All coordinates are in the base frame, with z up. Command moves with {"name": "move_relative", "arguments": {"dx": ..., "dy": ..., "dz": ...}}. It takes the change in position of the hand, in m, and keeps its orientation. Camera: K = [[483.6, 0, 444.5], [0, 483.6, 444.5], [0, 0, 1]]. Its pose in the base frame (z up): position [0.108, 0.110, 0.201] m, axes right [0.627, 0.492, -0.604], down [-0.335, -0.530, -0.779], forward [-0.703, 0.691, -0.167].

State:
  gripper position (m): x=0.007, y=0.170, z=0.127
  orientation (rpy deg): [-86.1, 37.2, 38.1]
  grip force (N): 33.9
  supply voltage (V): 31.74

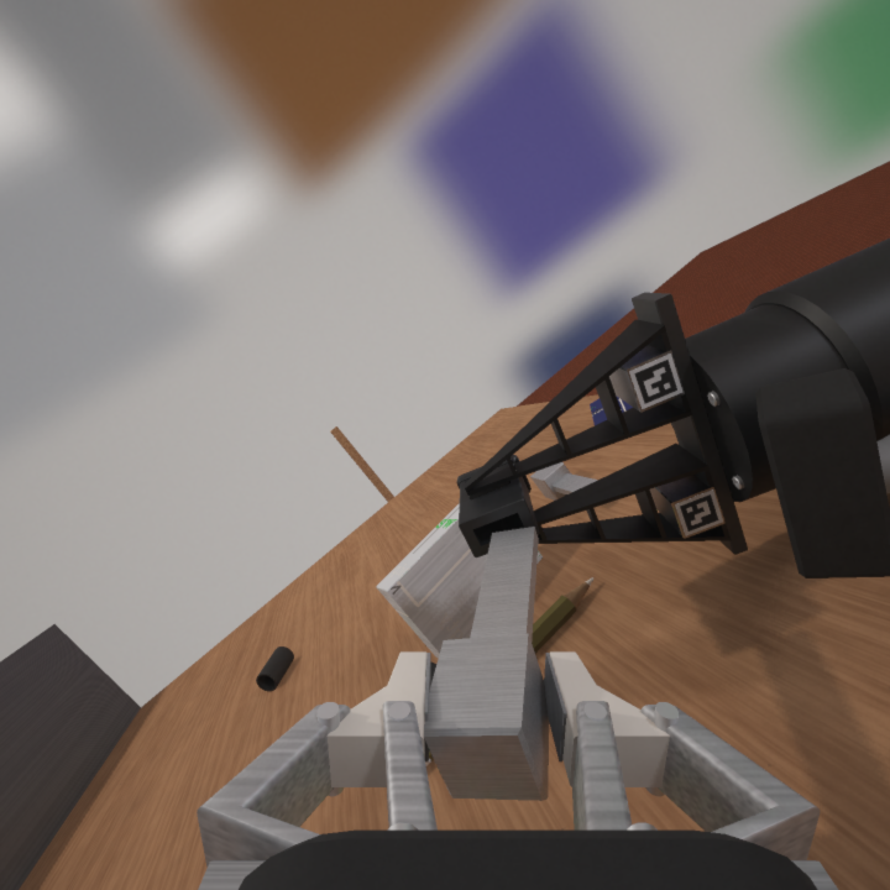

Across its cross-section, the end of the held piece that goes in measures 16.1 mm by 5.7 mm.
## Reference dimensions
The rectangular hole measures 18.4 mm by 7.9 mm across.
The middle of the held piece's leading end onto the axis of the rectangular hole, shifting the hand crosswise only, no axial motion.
{"name": "move_relative", "arguments": {"dx": -0.004, "dy": -0.003, "dz": 0.004}}

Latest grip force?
33.9 N
